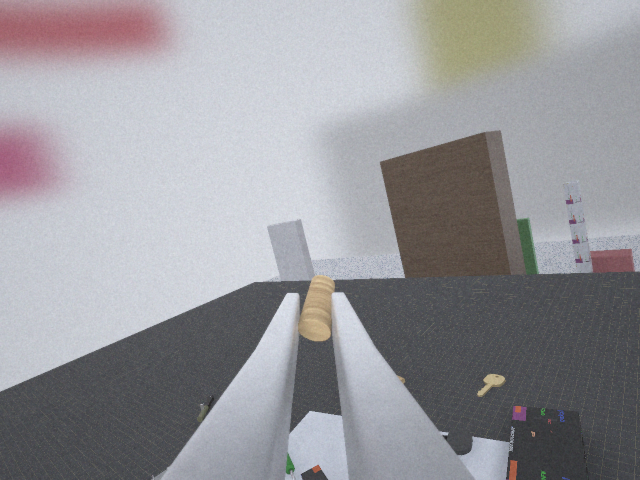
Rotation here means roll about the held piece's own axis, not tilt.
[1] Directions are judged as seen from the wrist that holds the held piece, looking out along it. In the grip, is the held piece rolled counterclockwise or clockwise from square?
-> clockwise
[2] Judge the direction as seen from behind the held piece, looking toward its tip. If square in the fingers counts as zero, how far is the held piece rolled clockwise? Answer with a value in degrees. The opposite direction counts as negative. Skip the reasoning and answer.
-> 16
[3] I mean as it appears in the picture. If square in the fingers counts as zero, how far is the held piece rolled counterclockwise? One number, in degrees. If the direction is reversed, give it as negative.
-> -16
